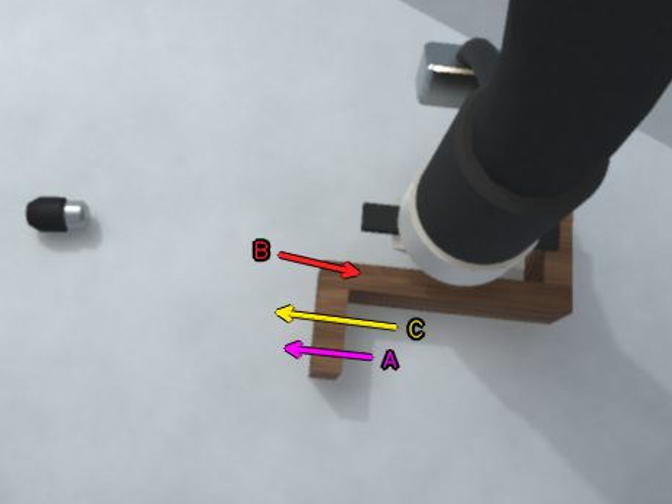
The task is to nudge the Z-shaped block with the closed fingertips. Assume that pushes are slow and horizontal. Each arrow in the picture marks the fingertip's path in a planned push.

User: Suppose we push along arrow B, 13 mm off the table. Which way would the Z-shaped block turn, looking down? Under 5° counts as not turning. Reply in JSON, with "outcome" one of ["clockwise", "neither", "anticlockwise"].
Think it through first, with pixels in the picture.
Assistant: The push goes from [280, 255] to [356, 272].
In the picture, it goes mostly right.
The center of mass is at [439, 293].
The push's line passes through the center of mass.
Pushing right, through the center of mass, slides it with almost no turn.
Answer: {"outcome": "neither"}
